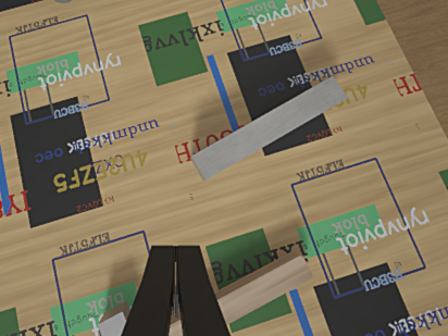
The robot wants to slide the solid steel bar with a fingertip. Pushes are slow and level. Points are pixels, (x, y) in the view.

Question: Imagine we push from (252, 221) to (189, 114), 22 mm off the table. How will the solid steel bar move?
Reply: It slides, and turns clockwise by about 40° (seen from above).
